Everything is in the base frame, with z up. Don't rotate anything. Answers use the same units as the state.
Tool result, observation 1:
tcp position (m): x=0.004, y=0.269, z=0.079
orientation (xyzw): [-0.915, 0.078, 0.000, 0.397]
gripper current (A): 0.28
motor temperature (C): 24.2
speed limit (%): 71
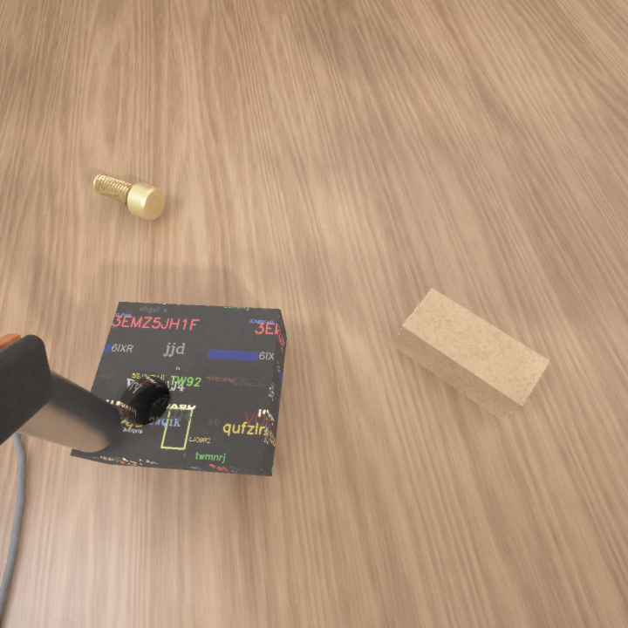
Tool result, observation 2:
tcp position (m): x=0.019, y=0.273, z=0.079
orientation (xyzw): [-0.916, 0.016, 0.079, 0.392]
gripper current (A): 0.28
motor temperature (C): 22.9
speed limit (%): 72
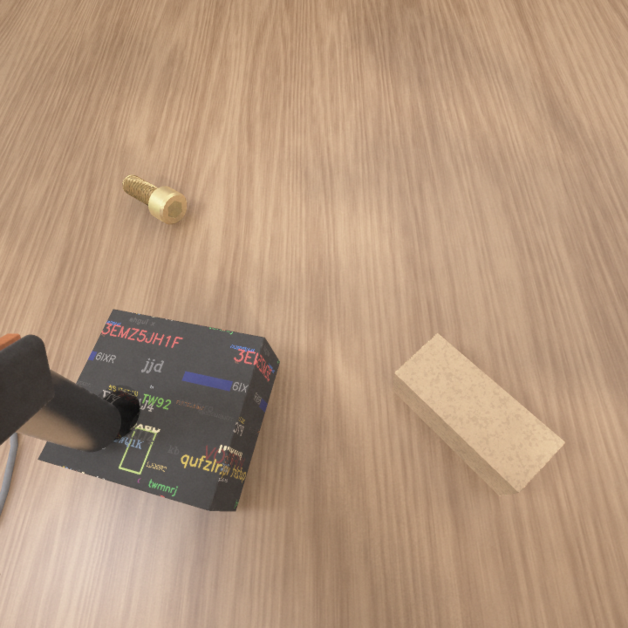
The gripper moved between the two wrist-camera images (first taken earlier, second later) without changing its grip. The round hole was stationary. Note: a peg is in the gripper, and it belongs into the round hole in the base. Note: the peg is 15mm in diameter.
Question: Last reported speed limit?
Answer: 72%

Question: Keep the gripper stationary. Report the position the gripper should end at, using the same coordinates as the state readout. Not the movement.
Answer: x=0.019, y=0.273, z=0.079

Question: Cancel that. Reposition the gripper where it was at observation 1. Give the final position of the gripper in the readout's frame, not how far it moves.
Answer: x=0.004, y=0.269, z=0.079
